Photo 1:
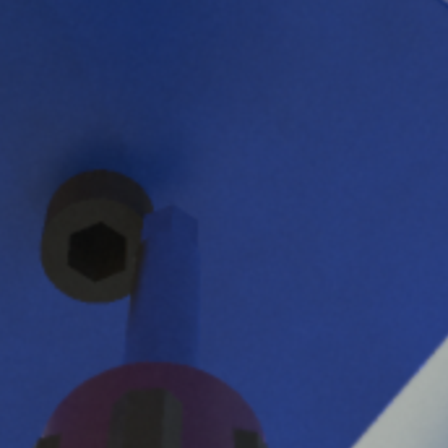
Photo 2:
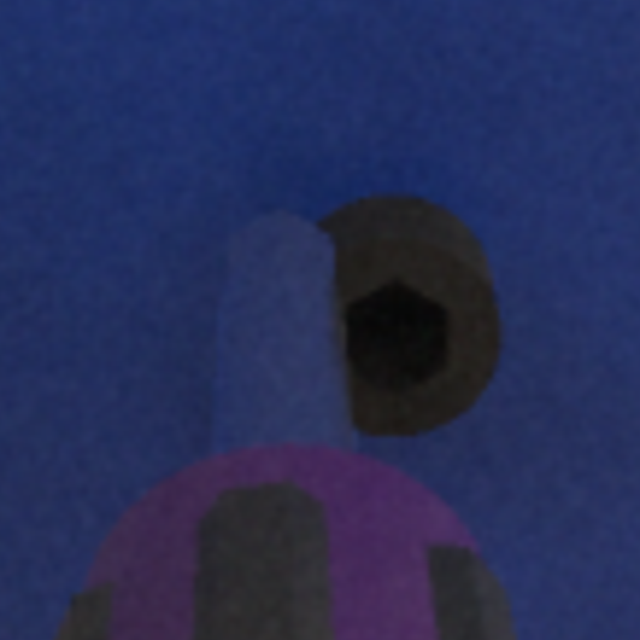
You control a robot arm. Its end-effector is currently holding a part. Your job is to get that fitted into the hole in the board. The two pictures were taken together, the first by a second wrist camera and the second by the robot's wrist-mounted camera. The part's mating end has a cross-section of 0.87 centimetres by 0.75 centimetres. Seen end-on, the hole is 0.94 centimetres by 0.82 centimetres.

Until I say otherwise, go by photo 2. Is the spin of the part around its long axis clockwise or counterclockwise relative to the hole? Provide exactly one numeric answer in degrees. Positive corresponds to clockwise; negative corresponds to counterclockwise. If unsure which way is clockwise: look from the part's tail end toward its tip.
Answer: 0
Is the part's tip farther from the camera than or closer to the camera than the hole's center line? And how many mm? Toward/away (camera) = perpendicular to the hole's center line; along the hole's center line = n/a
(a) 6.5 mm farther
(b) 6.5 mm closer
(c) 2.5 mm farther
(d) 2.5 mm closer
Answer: b
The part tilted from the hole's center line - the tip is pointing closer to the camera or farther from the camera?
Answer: Closer
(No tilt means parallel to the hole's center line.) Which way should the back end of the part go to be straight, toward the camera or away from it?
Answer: Toward the camera, by 2°.
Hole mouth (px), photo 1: (98, 252)
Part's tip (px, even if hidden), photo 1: (169, 231)
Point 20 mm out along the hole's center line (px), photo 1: (92, 319)
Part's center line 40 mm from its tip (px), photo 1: (159, 375)
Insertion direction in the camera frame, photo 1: [-0.11, -0.33, 0.94]
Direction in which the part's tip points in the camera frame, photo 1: [-0.07, -0.32, 0.94]
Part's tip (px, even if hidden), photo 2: (280, 261)
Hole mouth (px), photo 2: (394, 339)
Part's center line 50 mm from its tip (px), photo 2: (287, 574)
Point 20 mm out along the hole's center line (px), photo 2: (402, 439)
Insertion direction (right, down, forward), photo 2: [-0.06, -0.53, 0.84]
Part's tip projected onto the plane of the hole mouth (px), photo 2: (280, 259)
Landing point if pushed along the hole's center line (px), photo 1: (169, 230)
